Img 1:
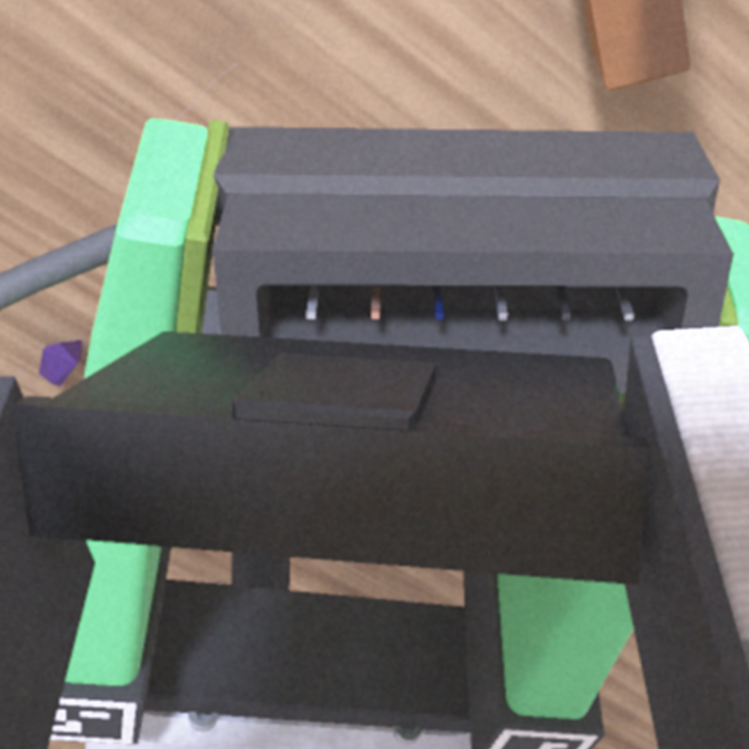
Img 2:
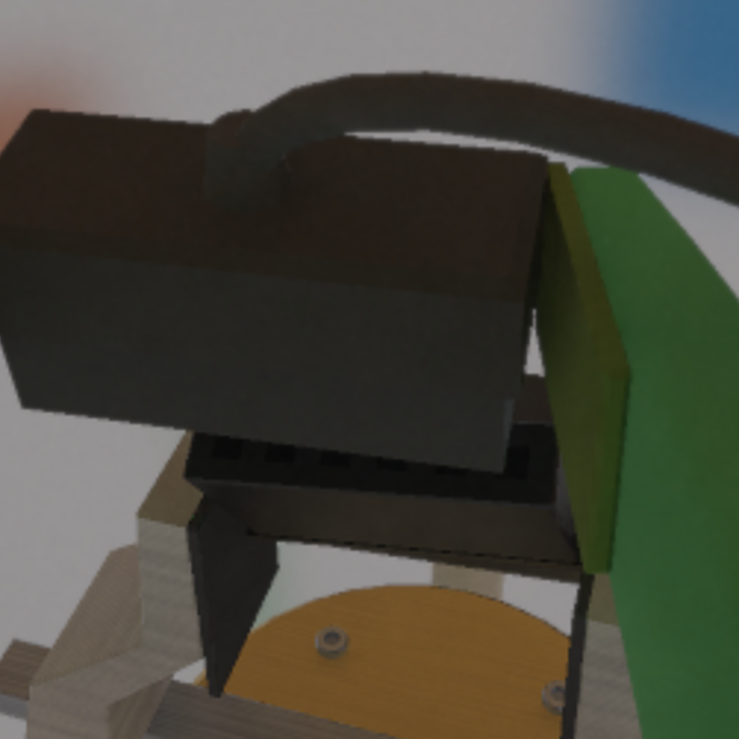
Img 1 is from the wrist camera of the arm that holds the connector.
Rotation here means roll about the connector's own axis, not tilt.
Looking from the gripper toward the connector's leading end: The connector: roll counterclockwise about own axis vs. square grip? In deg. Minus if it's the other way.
-5.7
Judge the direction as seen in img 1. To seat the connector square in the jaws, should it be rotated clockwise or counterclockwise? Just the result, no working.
Counterclockwise
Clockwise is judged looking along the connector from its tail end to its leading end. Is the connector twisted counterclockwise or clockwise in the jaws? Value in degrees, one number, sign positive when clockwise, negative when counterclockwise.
5.7
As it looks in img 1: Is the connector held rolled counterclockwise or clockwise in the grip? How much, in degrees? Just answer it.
Clockwise, 5.7°
